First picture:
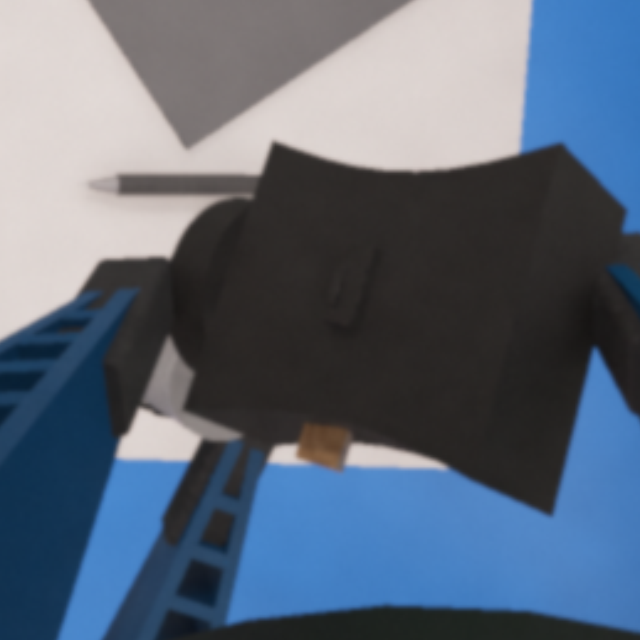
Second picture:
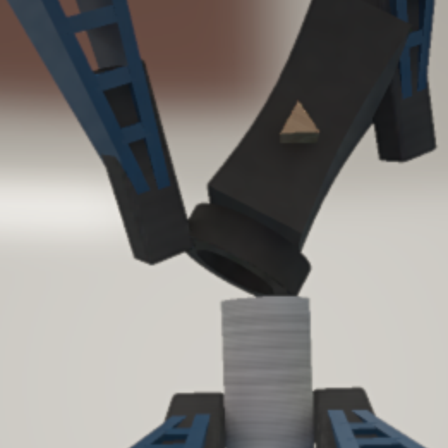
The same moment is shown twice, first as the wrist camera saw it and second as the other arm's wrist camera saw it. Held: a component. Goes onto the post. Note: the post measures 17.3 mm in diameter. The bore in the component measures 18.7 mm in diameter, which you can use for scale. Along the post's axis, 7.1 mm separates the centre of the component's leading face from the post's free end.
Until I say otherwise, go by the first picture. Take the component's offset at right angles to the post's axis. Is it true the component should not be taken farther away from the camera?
No
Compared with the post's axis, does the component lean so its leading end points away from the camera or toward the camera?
toward
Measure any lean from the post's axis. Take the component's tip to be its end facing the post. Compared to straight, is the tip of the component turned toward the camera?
Yes
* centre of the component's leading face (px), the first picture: (233, 290)
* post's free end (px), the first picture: (223, 385)
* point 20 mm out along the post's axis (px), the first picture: (259, 401)
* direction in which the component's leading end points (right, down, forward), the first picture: [-0.75, -0.07, 0.65]
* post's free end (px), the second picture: (265, 300)
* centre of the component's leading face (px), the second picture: (235, 272)
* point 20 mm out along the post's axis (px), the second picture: (261, 196)
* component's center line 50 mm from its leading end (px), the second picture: (342, 72)
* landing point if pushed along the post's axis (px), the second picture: (236, 306)
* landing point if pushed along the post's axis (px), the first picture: (221, 288)
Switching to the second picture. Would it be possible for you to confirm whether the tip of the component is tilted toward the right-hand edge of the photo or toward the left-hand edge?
It is tilted toward the left-hand edge.
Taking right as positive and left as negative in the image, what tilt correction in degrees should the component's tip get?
30°
